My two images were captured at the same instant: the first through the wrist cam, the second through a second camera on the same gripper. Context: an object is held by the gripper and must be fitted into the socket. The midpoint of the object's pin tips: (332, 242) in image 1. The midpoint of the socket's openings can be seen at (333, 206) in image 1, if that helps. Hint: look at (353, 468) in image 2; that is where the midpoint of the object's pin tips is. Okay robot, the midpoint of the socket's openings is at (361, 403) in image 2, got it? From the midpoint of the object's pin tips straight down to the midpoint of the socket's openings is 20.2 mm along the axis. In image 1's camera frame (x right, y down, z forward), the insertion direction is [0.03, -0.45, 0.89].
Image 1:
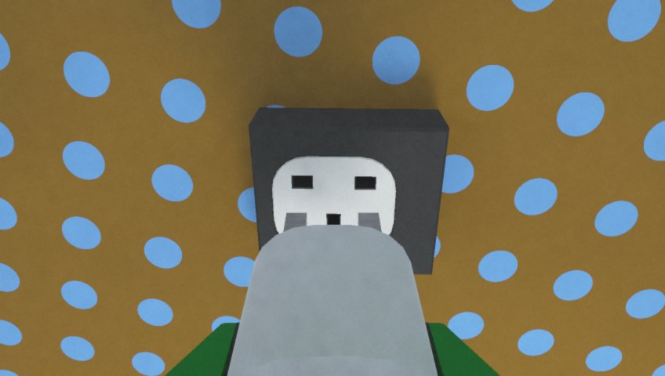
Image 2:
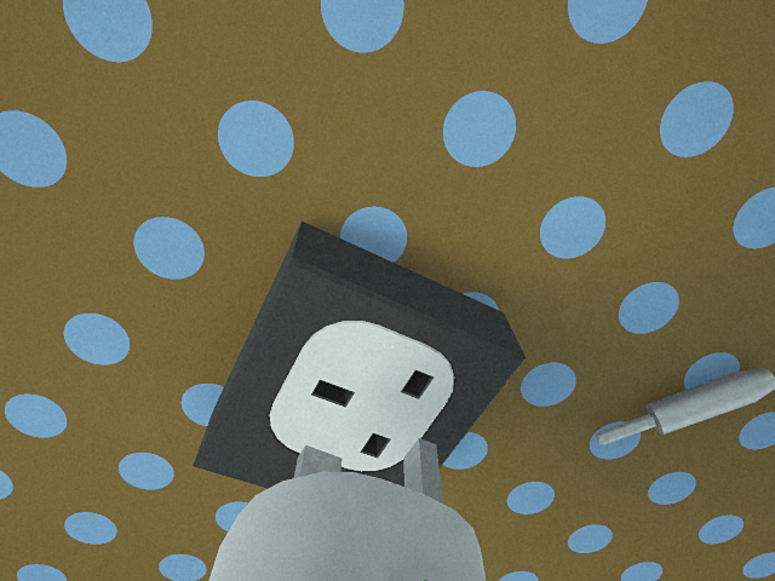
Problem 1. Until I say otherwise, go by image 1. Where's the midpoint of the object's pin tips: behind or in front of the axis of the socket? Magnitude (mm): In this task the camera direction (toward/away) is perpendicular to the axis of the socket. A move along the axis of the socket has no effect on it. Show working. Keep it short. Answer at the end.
Image 1: tip at (332, 242), socket at (333, 206)
Image 2: tip at (353, 468), socket at (361, 403)
Let g be the gap along the axis, d the offset away from image 1's camera, and s the offset to the right in image 1
s ≈ 0.3 mm
In image 1 it looks 11.4 mm out along the axis: 0.48 g + 0.88 d = 11.4
In image 2 it looks 12.9 mm out along the axis: 0.66 g - 0.37 d + 0.65 s = 12.9
Solving: g = 20.3 mm, d = 1.9 mm
So: 1.9 mm behind

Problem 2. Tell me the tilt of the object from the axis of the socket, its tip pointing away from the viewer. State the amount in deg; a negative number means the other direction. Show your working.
Tip at (332, 242)
30 mm back along its center line: (332, 309)
If it were straight, that would be at (328, 305)
The difference has a component of 3.8 px away from the viewer
At about 2.96 px/mm, that's 3.8 / 2.96 = 1.3 mm
Its tail end leans asin(1.3 / 30) = 2° that way, so its tip points toward the viewer
So: -2

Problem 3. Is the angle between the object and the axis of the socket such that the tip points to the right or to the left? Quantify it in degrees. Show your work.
Tip at (332, 242)
30 mm back along its center line: (332, 309)
If it were straight, that would be at (328, 305)
The difference has a component of 4.1 px to the right
At about 3.82 px/mm, that's 4.1 / 3.82 = 1.1 mm
Its tail end leans asin(1.1 / 30) = 2° that way, so its tip points to the left
So: 2 degrees left

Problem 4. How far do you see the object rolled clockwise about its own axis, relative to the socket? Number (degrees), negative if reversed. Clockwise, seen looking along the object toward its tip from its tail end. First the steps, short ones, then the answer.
Across its tip, its midline runs from (288, 242) to (376, 242)
Matched to the socket, that would run from (288, 242) to (376, 242)
So it's rolled about 0°
So: 0

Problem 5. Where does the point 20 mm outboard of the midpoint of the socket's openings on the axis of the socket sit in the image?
(331, 236)

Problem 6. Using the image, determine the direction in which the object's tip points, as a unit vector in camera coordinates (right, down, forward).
[0.00, -0.49, 0.87]

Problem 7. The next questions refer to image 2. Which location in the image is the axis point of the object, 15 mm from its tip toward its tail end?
(348, 534)

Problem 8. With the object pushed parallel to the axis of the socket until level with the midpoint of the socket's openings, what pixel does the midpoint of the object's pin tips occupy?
(353, 402)

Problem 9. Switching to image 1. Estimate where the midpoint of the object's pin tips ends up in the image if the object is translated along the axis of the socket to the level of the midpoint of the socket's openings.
(334, 211)
